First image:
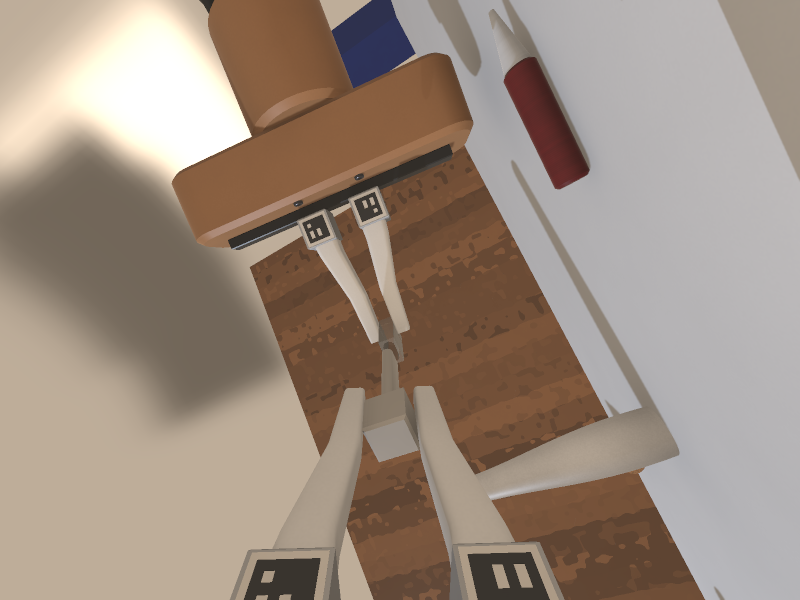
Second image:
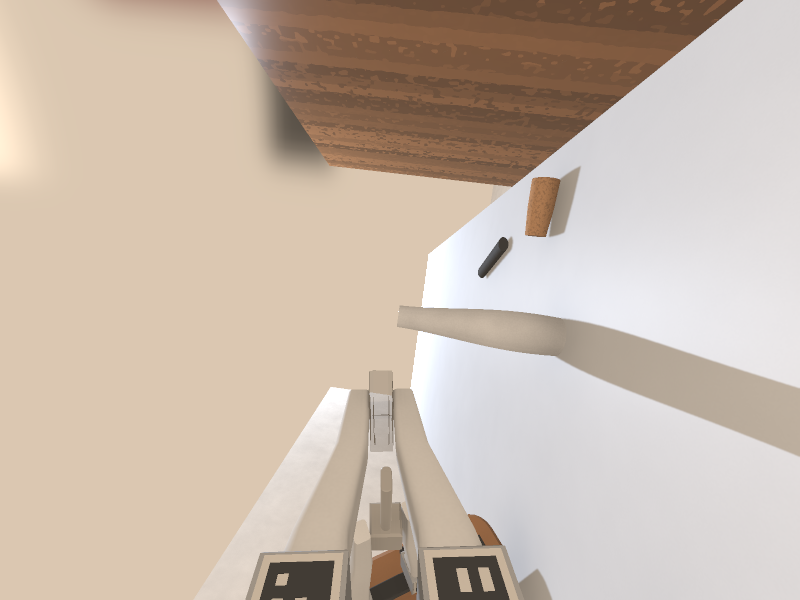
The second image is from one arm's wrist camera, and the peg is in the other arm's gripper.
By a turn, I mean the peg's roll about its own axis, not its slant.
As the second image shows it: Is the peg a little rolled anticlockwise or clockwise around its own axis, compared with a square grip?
Clockwise
